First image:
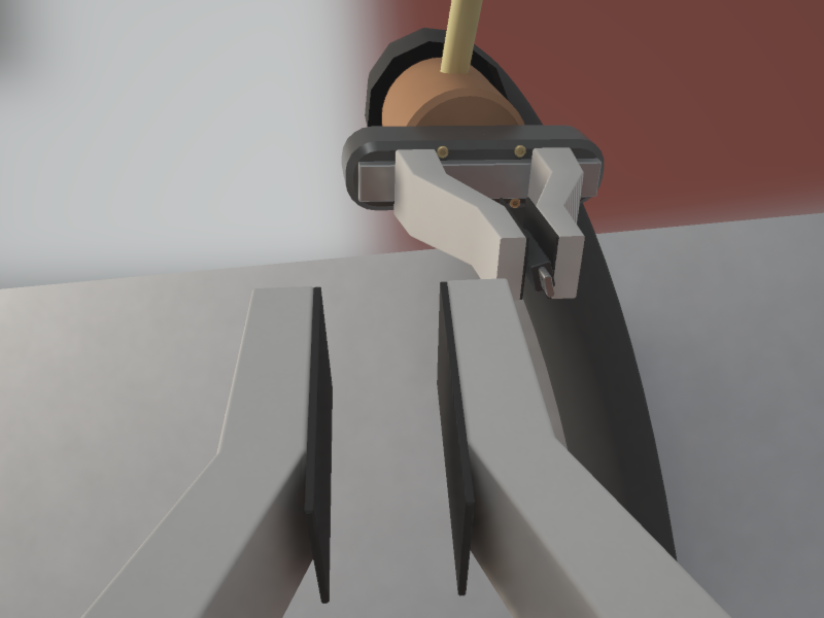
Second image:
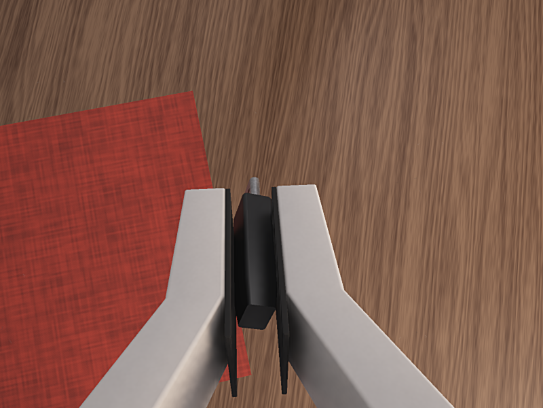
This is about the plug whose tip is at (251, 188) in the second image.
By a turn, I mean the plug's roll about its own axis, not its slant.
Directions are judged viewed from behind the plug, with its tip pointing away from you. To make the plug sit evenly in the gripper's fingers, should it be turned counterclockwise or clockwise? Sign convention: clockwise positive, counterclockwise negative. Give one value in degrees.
-17.2
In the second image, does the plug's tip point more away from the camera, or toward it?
away
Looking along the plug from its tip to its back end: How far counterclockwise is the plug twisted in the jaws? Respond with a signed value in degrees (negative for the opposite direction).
17.2
